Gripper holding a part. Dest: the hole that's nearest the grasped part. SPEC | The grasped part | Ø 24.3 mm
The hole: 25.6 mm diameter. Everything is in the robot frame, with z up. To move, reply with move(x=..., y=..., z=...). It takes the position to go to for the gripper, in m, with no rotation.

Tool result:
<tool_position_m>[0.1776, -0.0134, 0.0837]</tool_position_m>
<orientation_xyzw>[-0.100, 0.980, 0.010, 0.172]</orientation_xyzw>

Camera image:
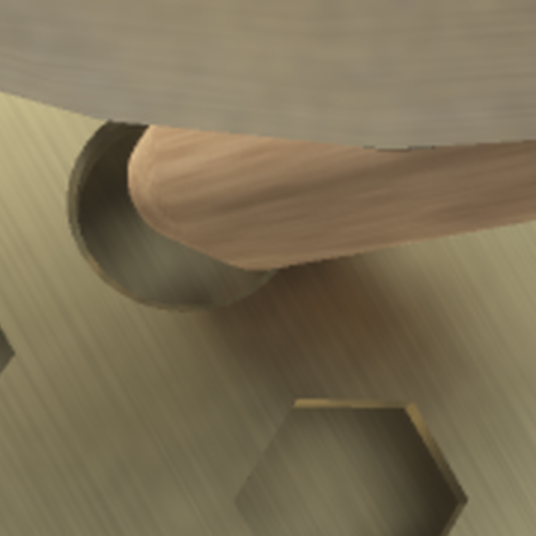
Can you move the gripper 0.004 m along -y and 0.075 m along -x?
move(x=0.1026, y=-0.0174, z=0.0837)
